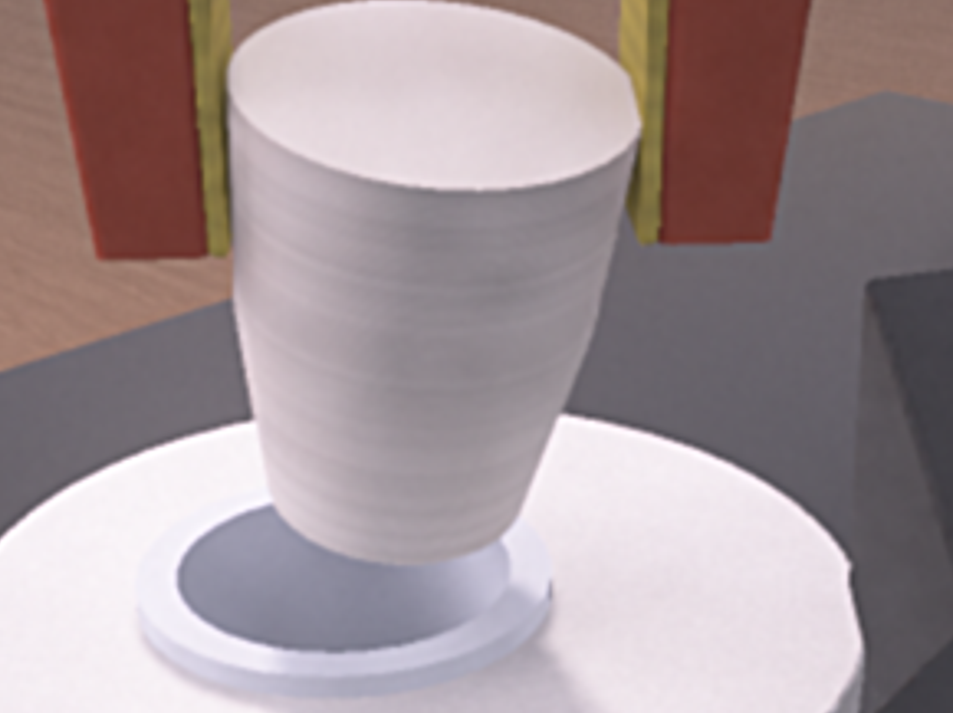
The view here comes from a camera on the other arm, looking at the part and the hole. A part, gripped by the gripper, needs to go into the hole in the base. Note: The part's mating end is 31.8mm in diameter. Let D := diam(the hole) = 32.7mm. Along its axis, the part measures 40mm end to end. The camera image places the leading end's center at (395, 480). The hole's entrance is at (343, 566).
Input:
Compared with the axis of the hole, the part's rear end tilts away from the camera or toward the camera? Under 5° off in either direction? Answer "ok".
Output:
Toward
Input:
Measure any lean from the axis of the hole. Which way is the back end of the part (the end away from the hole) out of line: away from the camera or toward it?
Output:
Toward it
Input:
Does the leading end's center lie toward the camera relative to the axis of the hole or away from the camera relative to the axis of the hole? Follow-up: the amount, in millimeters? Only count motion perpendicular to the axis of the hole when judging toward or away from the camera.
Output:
Toward, 0.2 mm
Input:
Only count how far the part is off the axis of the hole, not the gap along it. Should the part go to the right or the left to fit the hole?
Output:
It should go to the left.
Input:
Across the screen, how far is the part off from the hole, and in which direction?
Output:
5.4 mm to the right
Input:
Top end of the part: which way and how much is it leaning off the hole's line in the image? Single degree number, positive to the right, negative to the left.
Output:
6°
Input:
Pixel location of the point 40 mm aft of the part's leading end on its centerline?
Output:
(436, 87)
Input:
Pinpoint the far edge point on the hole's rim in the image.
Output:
(342, 492)
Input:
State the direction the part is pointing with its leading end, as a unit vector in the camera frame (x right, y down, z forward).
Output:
[-0.08, 0.75, 0.65]
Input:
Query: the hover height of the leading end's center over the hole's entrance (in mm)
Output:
9.1 mm
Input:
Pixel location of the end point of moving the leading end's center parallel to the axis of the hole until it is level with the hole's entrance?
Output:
(398, 565)
